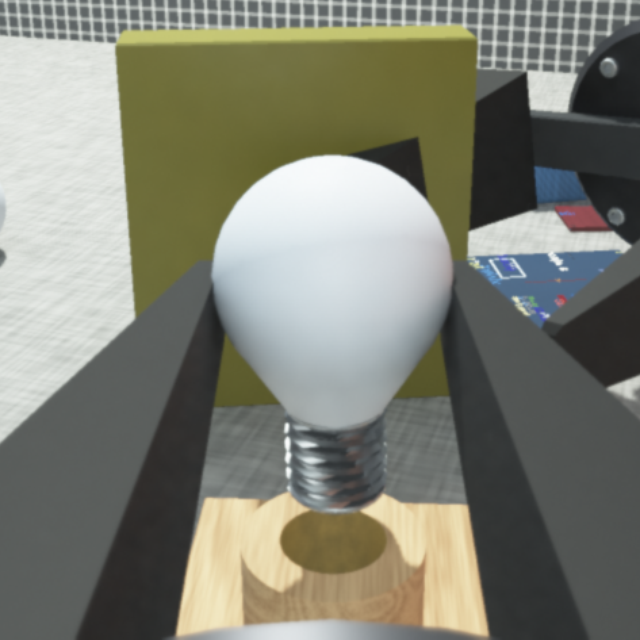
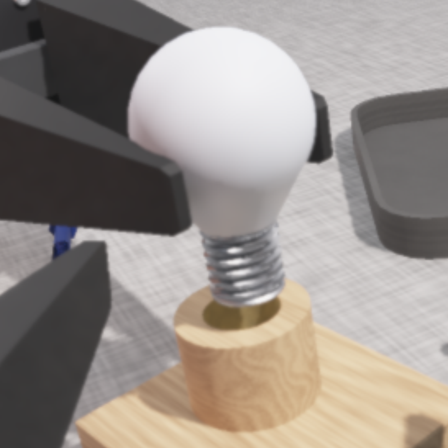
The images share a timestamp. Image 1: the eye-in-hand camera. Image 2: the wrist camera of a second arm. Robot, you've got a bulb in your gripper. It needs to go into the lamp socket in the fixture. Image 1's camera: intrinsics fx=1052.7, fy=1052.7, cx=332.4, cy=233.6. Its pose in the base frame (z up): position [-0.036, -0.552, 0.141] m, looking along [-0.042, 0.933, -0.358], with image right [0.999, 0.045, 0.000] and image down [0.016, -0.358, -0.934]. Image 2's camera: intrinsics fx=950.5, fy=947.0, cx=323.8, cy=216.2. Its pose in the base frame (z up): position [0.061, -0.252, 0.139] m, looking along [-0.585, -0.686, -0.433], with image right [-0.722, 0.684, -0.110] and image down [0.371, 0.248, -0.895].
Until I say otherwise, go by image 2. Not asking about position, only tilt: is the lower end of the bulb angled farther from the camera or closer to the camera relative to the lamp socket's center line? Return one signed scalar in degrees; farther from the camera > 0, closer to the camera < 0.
-1

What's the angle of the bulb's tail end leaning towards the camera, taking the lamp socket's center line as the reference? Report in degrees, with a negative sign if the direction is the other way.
-1

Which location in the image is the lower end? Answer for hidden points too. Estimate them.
(248, 289)

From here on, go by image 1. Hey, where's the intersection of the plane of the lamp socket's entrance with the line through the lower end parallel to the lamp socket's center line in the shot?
(337, 521)

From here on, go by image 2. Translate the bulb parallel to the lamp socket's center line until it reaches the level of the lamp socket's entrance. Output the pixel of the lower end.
(253, 316)

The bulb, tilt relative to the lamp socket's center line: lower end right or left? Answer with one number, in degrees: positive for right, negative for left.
-1

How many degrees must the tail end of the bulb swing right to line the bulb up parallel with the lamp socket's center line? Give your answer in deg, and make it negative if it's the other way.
-1

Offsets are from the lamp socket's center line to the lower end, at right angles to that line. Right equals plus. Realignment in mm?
-2.2 mm

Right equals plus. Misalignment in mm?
2.2 mm

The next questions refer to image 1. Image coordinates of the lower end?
(337, 486)

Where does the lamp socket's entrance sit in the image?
(333, 538)

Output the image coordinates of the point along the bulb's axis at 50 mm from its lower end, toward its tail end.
(331, 208)

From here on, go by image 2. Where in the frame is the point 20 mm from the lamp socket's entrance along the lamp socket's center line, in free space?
(228, 230)

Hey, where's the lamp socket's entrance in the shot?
(241, 309)

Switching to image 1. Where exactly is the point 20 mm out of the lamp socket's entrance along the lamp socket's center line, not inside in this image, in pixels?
(333, 435)

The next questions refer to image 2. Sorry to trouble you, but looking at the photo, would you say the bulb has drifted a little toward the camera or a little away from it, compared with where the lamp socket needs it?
toward

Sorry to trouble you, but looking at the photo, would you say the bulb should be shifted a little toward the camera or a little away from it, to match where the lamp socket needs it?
away
